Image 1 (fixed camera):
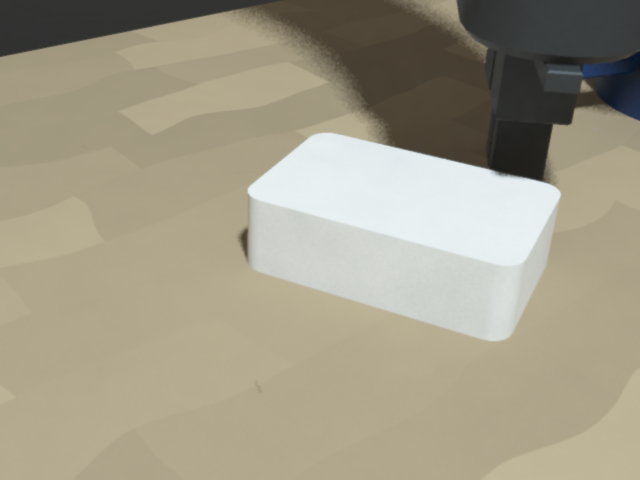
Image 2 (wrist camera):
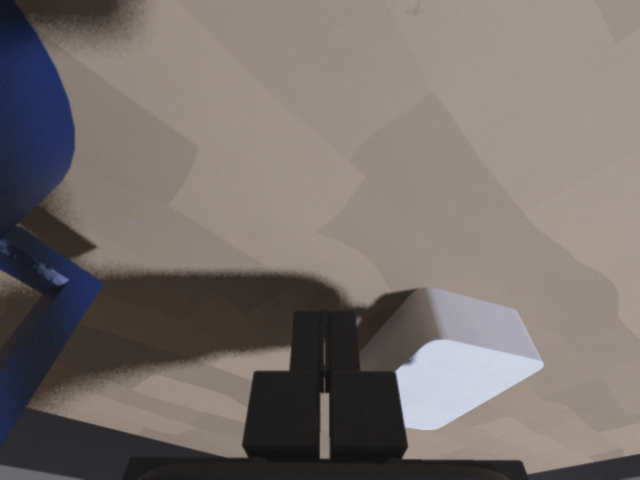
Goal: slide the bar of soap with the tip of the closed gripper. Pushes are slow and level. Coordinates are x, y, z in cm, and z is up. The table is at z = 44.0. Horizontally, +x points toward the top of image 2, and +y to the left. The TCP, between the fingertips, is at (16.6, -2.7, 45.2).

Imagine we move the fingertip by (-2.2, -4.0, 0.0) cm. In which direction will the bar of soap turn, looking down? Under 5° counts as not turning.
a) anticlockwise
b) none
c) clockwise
c

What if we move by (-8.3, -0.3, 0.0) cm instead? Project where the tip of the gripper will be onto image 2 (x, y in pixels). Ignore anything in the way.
(328, 404)

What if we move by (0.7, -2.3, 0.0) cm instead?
(384, 312)
